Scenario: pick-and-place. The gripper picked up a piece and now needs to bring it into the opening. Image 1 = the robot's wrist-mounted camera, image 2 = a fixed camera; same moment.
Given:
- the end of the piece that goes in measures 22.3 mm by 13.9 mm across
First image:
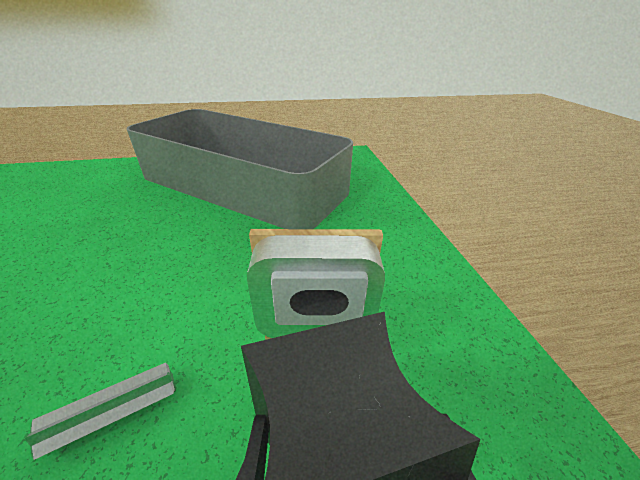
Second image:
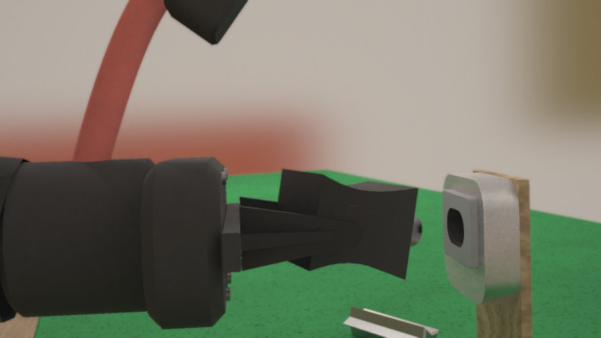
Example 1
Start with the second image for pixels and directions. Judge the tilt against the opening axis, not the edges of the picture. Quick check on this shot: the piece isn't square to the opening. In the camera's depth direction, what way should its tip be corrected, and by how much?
Toward the camera, 17°

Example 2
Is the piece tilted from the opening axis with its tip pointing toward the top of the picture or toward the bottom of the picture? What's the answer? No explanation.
down

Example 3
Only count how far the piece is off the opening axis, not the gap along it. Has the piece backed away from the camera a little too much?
Yes

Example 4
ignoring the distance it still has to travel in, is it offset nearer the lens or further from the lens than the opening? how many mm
further from the lens, 3.4 mm

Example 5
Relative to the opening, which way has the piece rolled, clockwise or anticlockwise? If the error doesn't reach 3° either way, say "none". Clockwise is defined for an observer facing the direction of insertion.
none

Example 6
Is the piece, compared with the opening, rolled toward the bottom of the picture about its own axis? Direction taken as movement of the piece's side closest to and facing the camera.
no

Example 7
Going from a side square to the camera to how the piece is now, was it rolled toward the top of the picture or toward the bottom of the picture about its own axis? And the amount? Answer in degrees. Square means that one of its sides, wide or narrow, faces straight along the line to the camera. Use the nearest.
4° down

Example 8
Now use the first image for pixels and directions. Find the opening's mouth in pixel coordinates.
[319, 303]

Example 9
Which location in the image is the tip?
[310, 343]

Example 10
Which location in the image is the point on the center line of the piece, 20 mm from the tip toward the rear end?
[327, 393]

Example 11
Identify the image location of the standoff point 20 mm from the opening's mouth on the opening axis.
[319, 348]

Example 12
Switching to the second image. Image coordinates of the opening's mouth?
[455, 227]

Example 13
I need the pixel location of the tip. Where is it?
[410, 230]

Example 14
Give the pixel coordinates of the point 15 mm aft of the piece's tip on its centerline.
[378, 226]

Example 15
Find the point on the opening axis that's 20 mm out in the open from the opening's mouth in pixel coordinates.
[407, 229]

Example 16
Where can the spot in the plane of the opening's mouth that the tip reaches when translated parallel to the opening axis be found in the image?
[452, 227]

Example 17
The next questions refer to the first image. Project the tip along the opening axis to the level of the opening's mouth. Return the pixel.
[310, 304]

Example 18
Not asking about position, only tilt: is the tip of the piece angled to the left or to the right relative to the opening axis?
left

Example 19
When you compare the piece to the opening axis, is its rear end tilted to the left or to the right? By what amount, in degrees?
15° right
